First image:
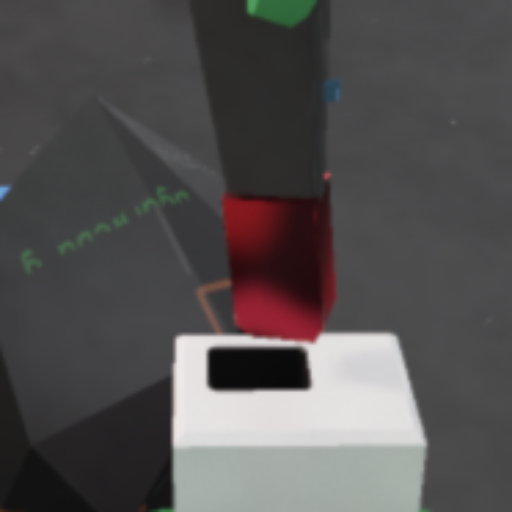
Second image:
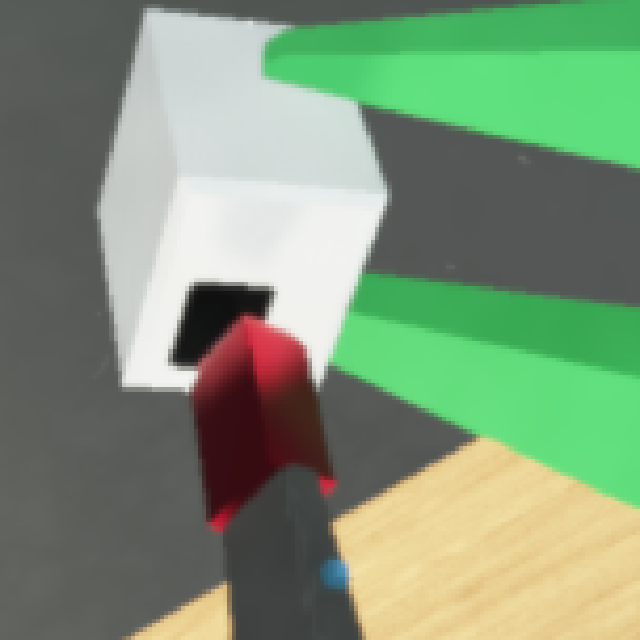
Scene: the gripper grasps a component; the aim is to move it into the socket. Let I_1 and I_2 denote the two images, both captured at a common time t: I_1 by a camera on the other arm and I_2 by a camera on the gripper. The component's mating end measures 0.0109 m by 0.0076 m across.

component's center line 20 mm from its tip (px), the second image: (271, 509)
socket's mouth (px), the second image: (221, 327)
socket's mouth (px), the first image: (258, 367)
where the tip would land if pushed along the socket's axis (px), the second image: (235, 304)
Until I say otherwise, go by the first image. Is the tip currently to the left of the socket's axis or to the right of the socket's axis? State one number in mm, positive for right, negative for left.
4
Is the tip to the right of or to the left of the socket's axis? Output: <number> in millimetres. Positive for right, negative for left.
4
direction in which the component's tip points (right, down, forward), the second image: [-0.11, -0.70, 0.71]
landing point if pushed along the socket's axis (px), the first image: (286, 371)
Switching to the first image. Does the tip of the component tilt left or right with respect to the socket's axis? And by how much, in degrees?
6° right
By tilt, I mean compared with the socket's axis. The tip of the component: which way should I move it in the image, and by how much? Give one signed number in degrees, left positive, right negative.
6°
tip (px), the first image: (287, 327)
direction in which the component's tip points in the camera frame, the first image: [0.10, 0.88, 0.46]
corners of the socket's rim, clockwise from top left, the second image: (192, 281), (275, 288), (248, 371), (168, 366)
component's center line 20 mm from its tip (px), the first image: (275, 182)
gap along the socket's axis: 7 mm
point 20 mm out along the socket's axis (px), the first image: (261, 228)
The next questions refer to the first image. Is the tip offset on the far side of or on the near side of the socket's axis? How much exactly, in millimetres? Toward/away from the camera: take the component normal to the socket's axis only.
0 mm
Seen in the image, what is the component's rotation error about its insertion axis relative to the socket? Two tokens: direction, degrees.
clockwise 19
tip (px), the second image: (244, 347)
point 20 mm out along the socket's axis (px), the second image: (250, 467)
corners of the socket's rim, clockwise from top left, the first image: (209, 347), (303, 346), (310, 389), (210, 389)
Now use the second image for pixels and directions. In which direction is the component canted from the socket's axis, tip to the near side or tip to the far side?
near side
